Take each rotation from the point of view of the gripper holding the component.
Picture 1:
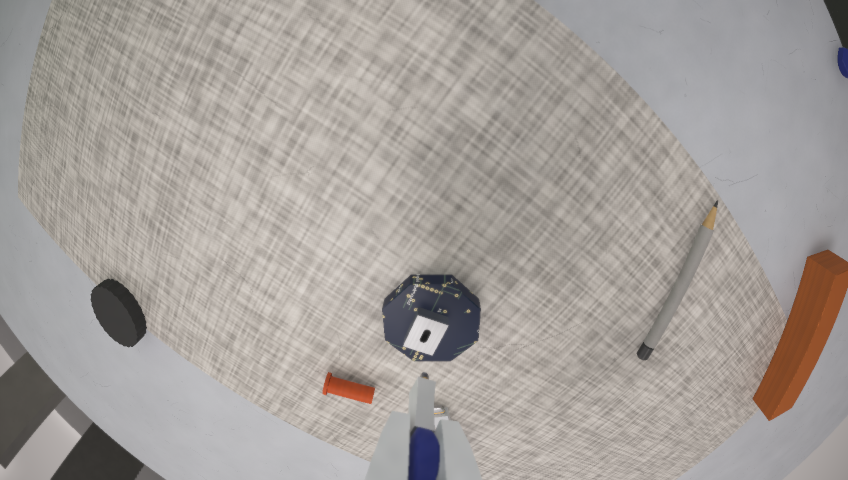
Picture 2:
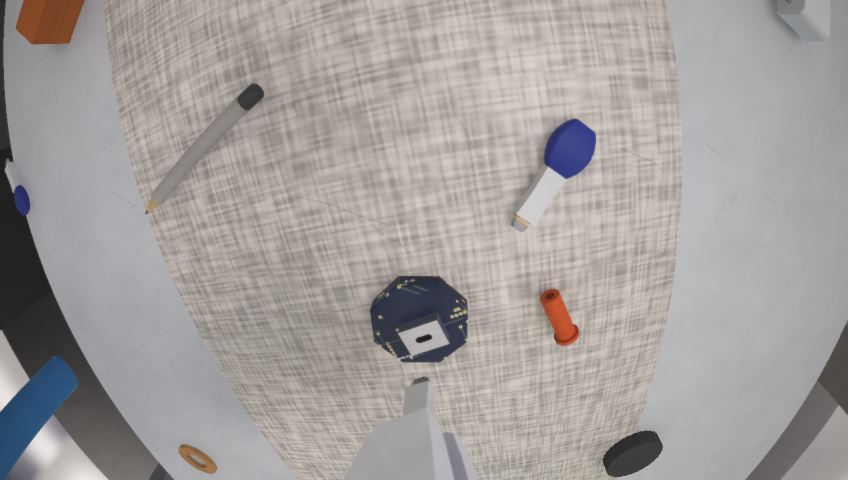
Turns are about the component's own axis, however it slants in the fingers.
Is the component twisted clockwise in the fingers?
Yes

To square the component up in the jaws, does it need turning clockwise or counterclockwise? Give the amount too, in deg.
9 degrees counterclockwise

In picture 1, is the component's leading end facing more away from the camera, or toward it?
Away
